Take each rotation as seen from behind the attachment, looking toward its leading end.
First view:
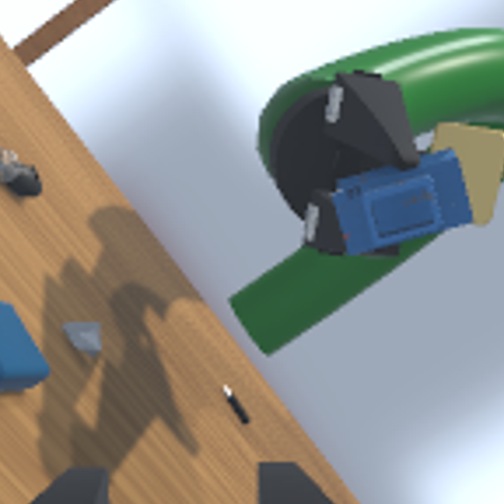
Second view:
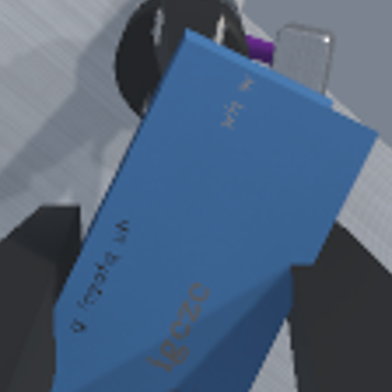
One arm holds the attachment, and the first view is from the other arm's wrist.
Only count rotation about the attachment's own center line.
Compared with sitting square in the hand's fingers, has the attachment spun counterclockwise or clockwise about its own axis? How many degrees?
27° clockwise

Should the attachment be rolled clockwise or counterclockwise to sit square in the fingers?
counterclockwise
